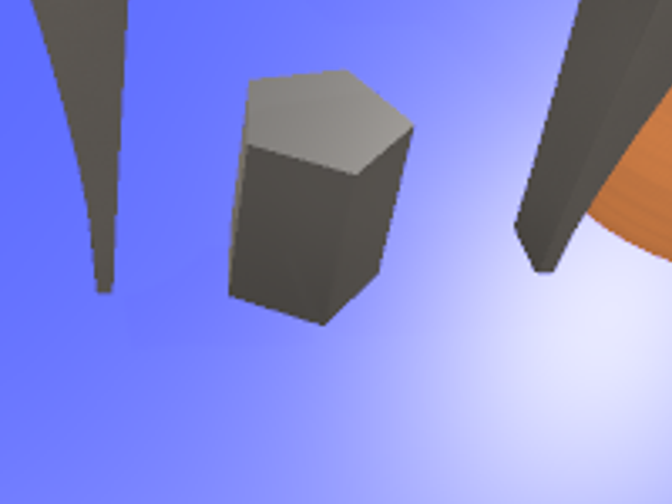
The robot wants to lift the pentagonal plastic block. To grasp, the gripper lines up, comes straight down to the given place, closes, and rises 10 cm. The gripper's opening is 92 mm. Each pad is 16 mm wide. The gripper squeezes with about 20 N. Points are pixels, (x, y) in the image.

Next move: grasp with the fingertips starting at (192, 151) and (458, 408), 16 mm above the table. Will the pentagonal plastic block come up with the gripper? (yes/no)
yes
